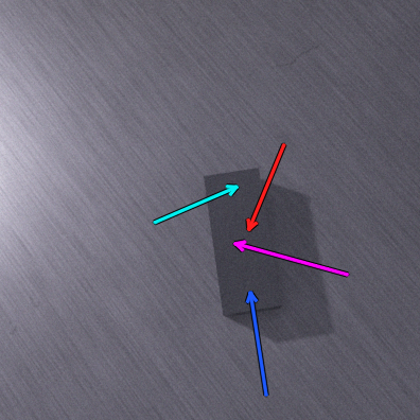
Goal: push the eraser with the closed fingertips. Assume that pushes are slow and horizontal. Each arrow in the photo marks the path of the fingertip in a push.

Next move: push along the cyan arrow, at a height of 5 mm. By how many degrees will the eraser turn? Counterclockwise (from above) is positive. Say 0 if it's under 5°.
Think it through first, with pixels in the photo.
The push goes from (154, 222) to (236, 187).
In the photo, it goes mostly right.
The center of mass is at (242, 242).
The push's line passes above the center of mass.
Pushing right, above the center of mass, turns it clockwise.
Answer: -35
